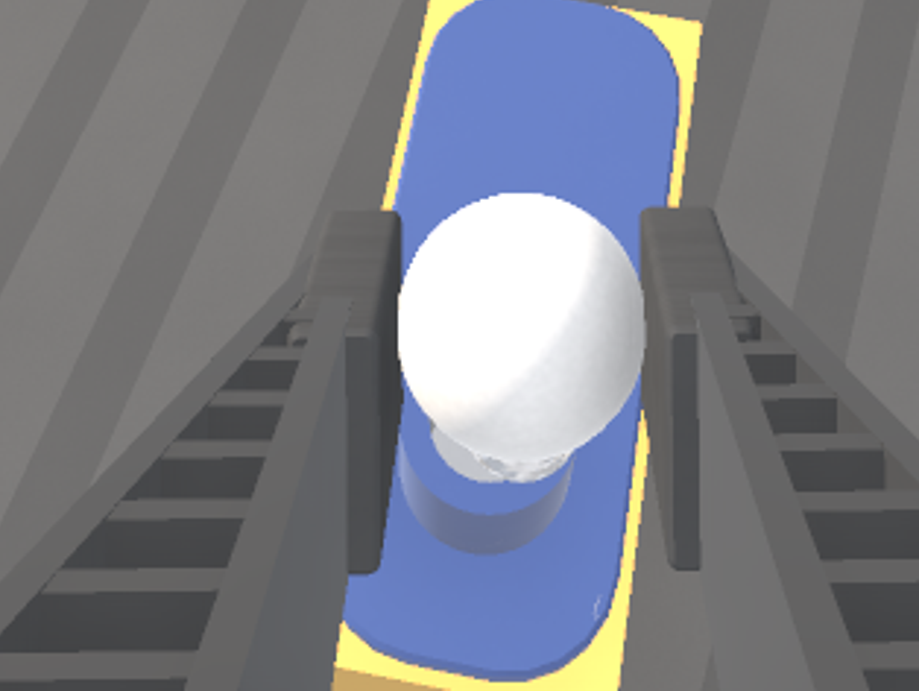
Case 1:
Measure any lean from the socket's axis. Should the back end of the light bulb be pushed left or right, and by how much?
Right, 3°
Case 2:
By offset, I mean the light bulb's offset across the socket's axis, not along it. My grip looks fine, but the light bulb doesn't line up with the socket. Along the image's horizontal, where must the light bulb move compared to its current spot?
To the left of it.
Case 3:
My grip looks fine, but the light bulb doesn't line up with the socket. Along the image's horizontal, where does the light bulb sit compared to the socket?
To the right of it.
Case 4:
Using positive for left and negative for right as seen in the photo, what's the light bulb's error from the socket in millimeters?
-3.2 mm
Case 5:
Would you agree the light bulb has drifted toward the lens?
Yes
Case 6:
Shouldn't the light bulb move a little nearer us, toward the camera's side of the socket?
No
